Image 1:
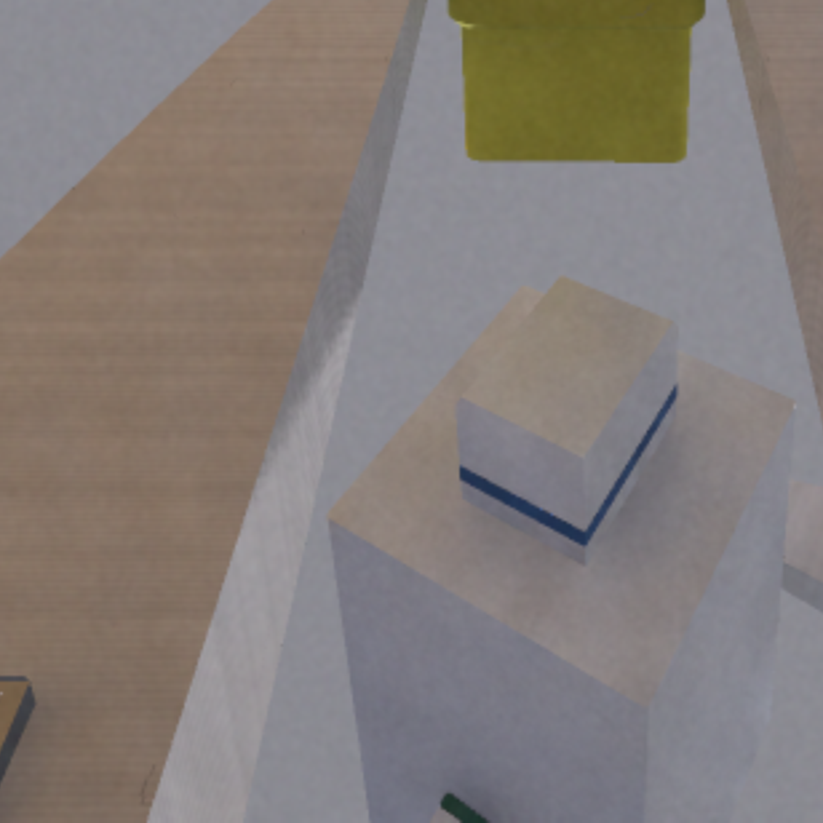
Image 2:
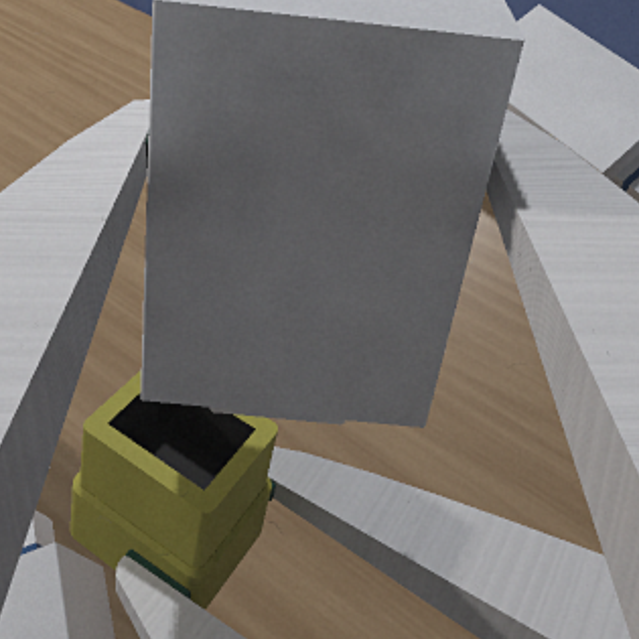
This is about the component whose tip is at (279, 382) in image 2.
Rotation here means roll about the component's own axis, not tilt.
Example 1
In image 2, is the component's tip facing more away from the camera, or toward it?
away
